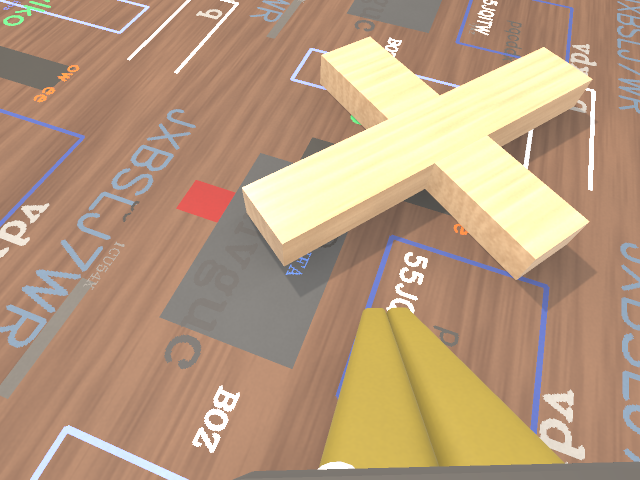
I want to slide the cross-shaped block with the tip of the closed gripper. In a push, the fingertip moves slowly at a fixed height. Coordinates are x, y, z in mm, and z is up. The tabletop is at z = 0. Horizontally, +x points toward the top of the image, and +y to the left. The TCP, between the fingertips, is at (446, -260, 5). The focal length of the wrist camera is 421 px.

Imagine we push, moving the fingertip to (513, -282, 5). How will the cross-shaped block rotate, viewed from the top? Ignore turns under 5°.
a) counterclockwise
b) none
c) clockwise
b

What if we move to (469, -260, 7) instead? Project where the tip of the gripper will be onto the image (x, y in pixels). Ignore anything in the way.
(379, 243)

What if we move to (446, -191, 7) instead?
(100, 319)

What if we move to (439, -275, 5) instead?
(448, 354)

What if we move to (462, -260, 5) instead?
(379, 269)
